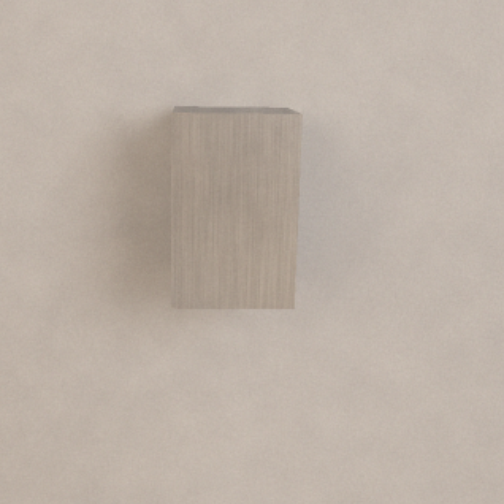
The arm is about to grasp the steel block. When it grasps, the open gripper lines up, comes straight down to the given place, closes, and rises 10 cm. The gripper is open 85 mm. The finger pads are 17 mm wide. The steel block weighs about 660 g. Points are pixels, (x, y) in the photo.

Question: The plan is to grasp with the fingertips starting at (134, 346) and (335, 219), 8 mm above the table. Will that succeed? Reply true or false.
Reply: false
